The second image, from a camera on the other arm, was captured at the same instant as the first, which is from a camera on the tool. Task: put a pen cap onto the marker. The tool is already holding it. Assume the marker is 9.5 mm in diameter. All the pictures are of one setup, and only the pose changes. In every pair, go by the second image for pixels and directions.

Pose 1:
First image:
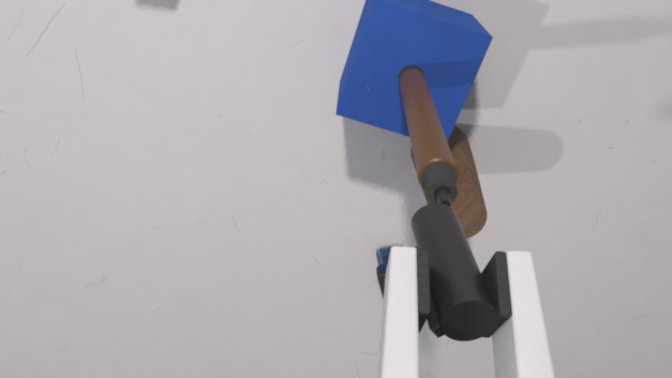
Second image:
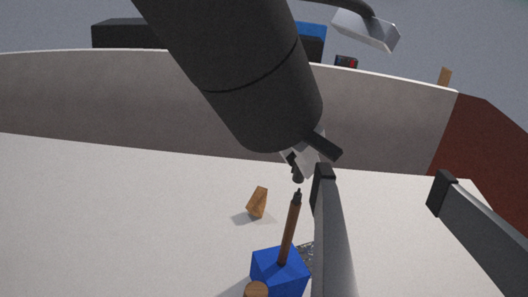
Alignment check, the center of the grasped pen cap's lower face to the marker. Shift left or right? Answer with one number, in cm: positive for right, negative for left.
0.33
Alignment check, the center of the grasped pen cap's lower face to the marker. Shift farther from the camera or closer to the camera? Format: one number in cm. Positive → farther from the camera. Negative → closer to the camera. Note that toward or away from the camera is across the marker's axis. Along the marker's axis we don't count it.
-0.25
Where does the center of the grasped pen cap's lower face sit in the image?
[298, 179]

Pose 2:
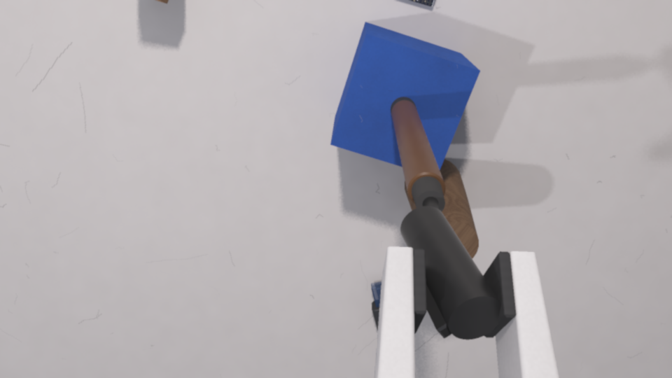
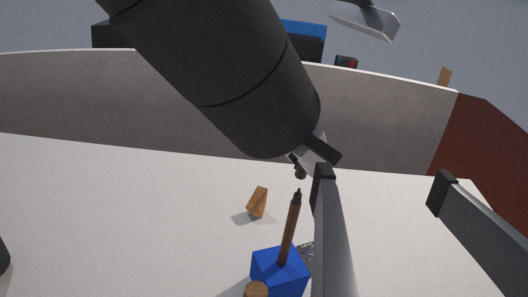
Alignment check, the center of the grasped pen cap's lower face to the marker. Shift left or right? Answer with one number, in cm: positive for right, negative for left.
0.20
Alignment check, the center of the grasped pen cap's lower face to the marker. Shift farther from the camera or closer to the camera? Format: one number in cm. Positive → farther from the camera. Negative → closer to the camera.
-0.48
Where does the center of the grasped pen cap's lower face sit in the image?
[300, 174]

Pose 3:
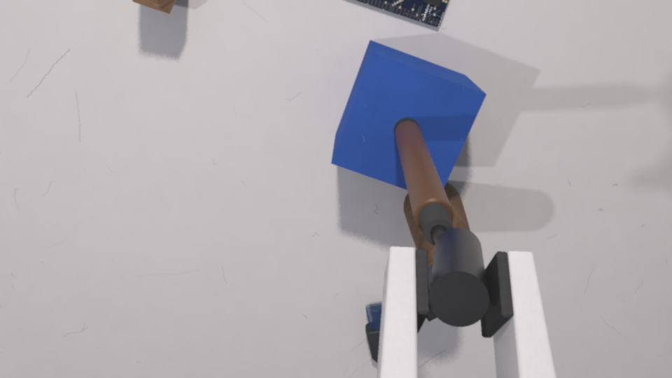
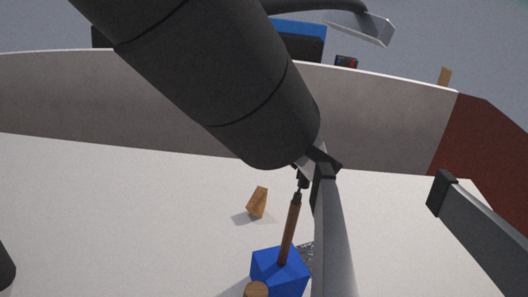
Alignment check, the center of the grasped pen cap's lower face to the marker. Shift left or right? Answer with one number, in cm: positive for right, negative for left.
-0.31
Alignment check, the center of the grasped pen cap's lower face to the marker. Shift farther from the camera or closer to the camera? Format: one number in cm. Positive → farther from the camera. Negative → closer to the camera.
0.17
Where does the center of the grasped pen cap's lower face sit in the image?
[303, 186]

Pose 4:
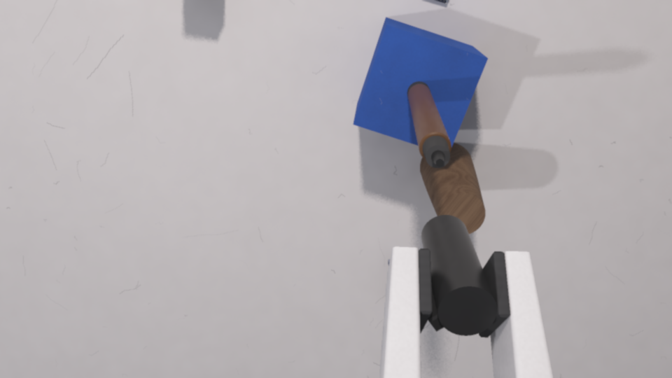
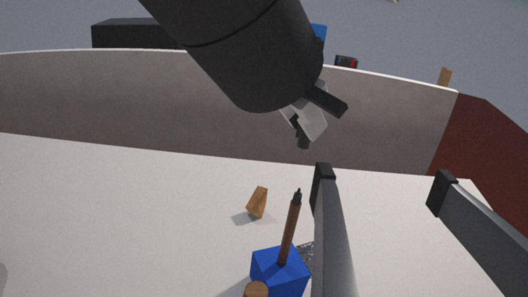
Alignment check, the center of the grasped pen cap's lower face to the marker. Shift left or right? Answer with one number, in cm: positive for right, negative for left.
0.51
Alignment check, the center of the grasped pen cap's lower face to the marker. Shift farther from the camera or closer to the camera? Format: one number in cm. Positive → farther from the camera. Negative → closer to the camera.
0.13
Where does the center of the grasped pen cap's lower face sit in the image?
[303, 145]

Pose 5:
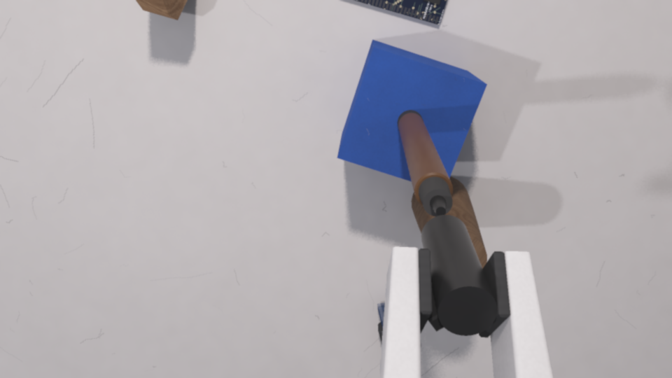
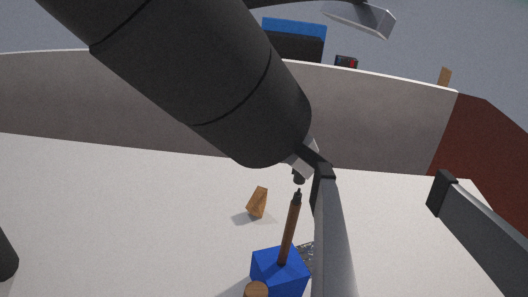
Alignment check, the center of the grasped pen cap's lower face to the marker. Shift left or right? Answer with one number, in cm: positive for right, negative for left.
0.19
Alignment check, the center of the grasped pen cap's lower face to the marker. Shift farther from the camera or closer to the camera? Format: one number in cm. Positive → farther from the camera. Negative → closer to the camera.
0.20
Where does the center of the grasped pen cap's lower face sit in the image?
[299, 181]

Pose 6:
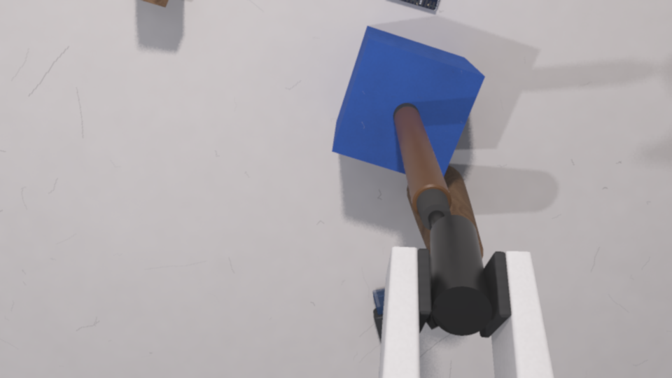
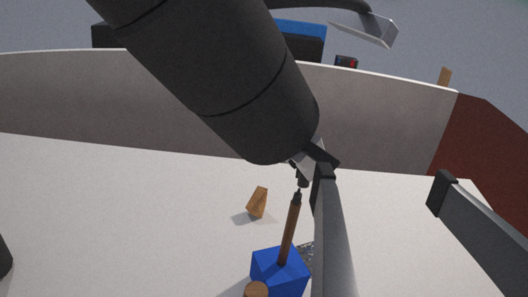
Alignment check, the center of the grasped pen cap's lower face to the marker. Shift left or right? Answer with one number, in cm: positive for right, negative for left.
-0.28
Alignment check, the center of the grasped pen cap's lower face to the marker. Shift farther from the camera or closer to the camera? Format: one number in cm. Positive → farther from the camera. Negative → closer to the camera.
0.08
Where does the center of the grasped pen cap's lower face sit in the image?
[303, 185]
